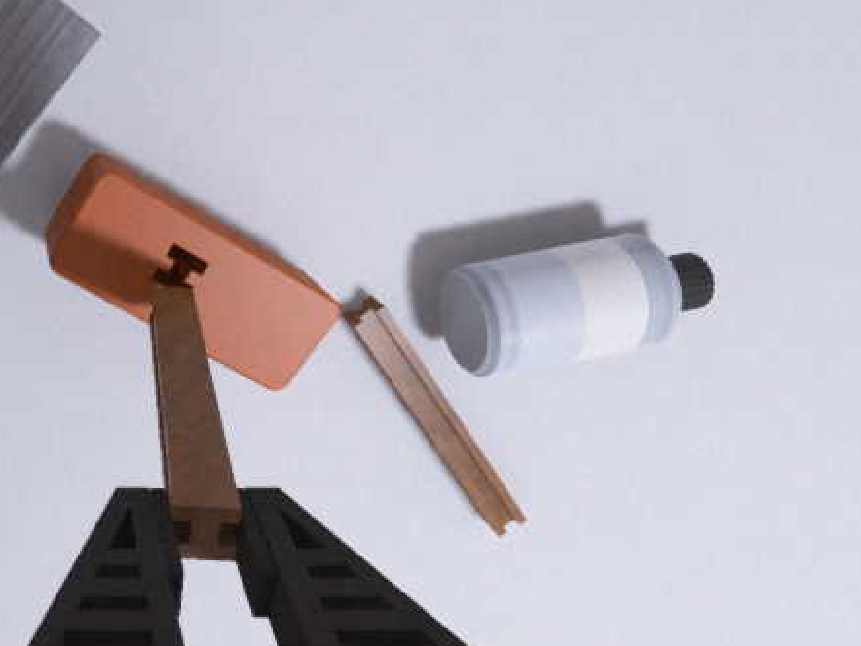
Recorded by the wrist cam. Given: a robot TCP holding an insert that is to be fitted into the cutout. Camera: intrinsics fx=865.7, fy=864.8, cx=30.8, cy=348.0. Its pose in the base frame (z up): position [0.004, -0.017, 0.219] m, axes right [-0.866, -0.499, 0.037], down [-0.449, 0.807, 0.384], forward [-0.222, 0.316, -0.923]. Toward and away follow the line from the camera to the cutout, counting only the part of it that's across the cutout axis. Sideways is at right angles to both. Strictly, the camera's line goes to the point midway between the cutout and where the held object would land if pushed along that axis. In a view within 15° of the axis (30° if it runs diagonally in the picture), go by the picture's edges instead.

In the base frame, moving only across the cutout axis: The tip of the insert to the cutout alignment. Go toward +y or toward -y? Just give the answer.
-y

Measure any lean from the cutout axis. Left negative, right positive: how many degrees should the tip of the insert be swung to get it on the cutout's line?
-7°

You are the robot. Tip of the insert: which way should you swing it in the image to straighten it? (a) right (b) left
b

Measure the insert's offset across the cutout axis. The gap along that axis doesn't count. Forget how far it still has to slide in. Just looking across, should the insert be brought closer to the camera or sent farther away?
closer

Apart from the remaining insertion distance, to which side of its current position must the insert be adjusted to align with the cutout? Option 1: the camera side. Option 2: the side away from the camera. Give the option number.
1

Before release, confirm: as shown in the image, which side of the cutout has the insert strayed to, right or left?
Left

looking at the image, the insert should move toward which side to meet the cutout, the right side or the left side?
the right side

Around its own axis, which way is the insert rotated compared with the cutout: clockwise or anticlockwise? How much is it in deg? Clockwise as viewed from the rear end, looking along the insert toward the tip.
anticlockwise, 30°

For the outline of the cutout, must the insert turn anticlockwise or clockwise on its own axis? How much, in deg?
clockwise, 30°

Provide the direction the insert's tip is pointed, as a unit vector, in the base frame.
[-0.09, -0.10, -0.99]

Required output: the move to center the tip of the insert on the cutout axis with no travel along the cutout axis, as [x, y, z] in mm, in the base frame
[0.1, -6.7, 0.0]

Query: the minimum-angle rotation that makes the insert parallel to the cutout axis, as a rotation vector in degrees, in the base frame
[6, -5, 0]
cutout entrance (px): x=179, y=271
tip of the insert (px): x=170, y=305
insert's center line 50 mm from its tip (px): x=186, y=410
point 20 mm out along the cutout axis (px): x=198, y=299
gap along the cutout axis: 7 mm
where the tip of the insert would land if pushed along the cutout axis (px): x=164, y=295
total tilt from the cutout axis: 8°
